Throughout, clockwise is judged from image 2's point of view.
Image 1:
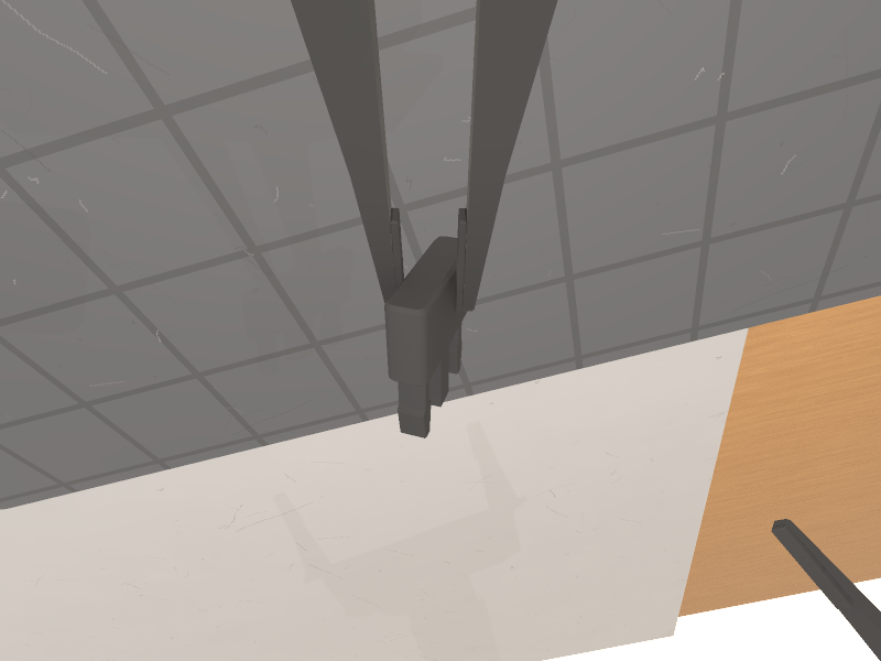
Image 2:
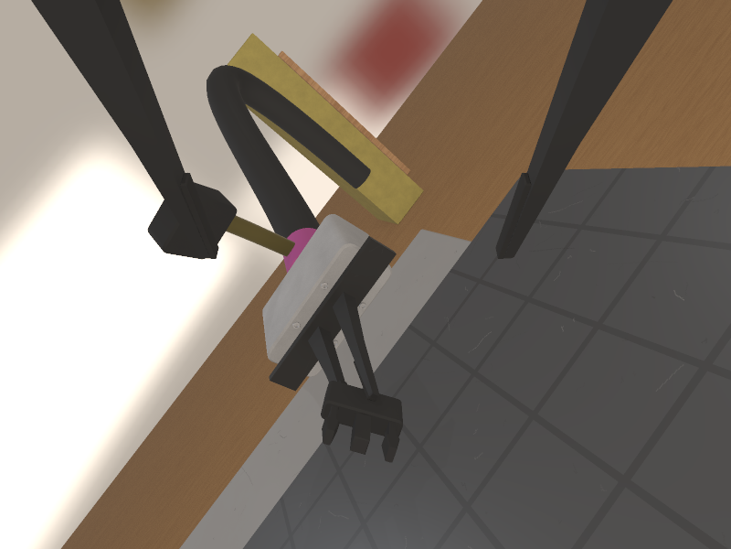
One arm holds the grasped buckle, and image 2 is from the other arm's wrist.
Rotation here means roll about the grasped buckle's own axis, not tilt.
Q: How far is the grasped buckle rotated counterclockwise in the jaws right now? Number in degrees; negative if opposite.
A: 19
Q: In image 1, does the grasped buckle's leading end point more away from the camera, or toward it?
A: away
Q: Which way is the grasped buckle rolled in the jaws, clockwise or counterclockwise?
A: counterclockwise
